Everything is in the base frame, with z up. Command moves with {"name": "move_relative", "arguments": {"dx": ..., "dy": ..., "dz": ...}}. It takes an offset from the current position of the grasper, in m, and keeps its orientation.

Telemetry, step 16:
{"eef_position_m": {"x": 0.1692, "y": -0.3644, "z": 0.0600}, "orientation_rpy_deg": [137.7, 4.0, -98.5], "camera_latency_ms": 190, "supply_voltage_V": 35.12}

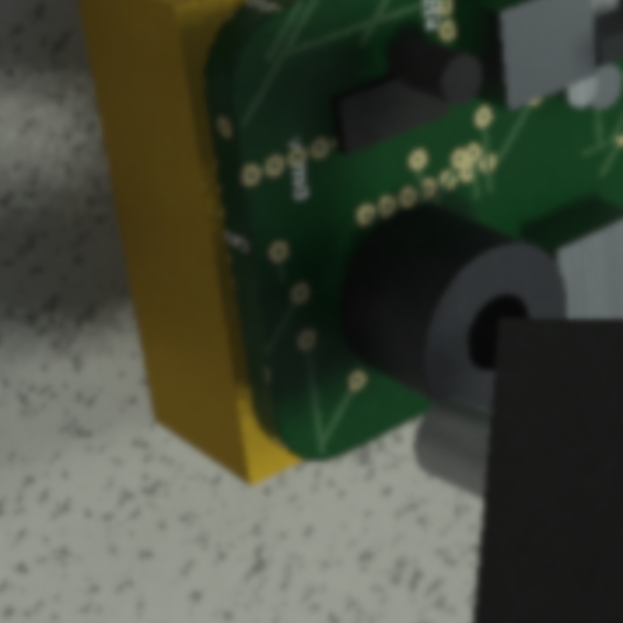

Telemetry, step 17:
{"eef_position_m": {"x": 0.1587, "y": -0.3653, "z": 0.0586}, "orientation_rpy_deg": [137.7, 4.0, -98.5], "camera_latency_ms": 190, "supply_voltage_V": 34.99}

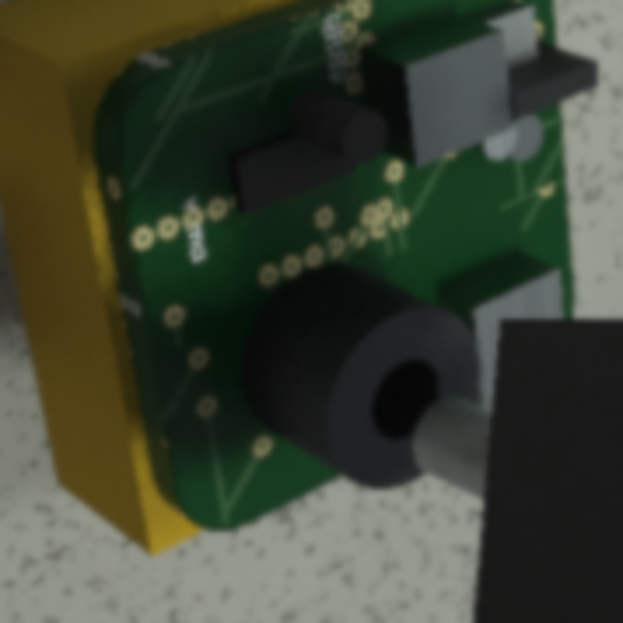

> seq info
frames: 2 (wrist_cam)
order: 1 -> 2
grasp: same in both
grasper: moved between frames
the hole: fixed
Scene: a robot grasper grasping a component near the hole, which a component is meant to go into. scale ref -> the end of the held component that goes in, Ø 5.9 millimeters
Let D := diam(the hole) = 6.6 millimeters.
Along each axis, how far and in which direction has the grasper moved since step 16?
{"x": -0.0105, "y": -0.0009, "z": -0.0014}
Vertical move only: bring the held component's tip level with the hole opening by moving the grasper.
{"name": "move_relative", "arguments": {"dx": 0.0000, "dy": 0.0000, "dz": -0.0083}}
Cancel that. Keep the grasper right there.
{"name": "move_relative", "arguments": {"dx": 0.0000, "dy": 0.0000, "dz": 0.0000}}
